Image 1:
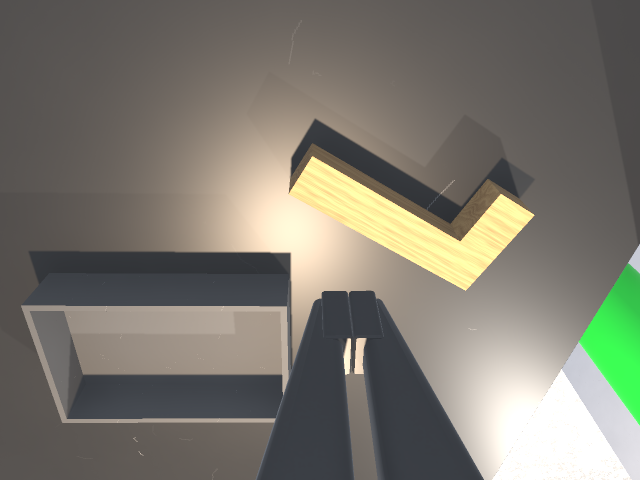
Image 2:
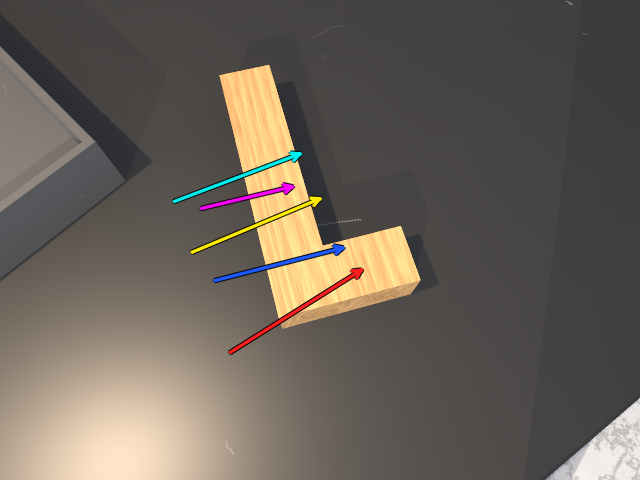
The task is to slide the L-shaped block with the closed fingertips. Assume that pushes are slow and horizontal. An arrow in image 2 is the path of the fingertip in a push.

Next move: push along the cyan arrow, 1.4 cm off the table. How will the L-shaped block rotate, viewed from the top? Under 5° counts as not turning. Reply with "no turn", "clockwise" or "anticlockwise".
clockwise
